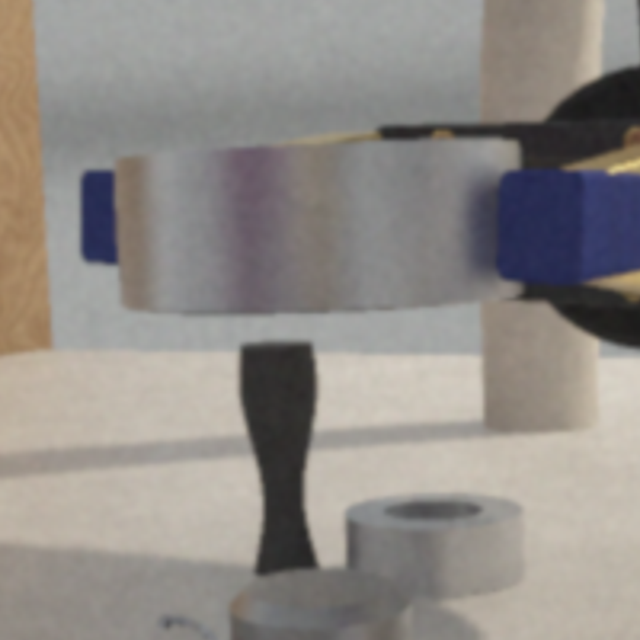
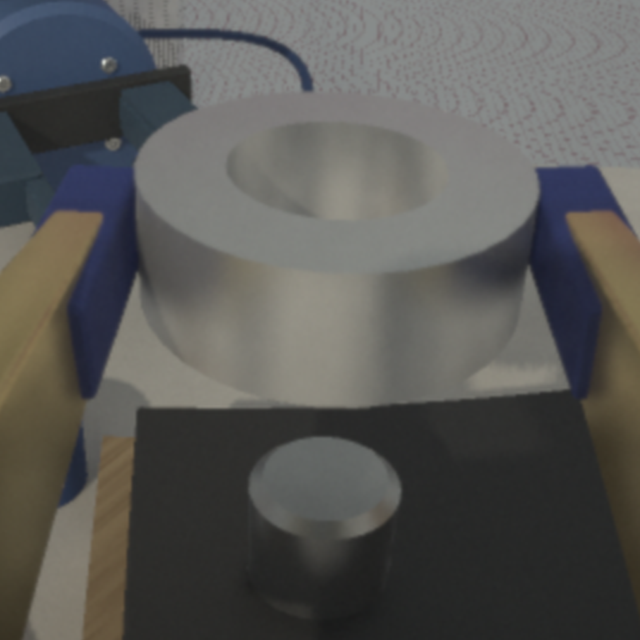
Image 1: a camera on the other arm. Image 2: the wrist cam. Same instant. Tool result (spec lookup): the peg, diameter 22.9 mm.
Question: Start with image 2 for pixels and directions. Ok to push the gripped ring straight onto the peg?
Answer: Yes. It's lined up and straight, so push it straight on.
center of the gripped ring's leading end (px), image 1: (319, 299)
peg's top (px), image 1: (318, 586)
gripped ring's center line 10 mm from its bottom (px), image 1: (316, 218)
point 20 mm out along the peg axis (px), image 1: (311, 429)
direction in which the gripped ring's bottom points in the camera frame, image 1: [0.04, 1.00, 0.07]
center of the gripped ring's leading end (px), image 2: (330, 288)
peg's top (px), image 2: (325, 477)
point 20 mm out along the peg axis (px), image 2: (333, 378)
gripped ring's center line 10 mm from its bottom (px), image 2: (334, 222)
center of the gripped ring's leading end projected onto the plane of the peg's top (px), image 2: (316, 481)
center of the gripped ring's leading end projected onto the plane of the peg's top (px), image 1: (332, 585)

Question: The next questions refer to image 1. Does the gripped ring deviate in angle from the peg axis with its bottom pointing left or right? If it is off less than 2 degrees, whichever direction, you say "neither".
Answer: neither
